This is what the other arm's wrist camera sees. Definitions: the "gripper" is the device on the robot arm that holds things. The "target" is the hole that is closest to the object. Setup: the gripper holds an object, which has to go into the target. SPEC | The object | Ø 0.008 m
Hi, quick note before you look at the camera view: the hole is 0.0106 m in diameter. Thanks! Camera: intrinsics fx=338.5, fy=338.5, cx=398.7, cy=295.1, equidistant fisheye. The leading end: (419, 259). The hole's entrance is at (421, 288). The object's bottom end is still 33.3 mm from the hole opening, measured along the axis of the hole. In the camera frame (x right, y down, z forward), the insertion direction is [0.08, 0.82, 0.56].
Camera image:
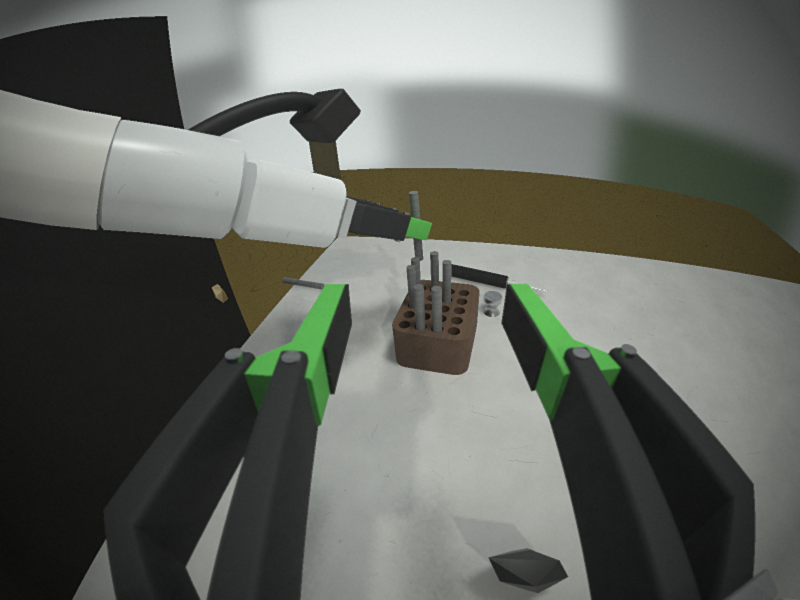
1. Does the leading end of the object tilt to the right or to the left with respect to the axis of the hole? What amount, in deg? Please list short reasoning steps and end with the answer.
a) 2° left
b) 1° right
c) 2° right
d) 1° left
Leading end at (419, 259)
50 mm back along its center line: (415, 210)
If it were straight, that would be at (416, 209)
The difference has a component of 1.5 px to the left
At about 1.14 px/mm, that's 1.5 / 1.14 = 1.3 mm
Its tail end leans asin(1.3 / 50) = 1° that way, so its leading end points to the right
Answer: b
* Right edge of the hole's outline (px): (426, 288)
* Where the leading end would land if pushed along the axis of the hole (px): (420, 288)
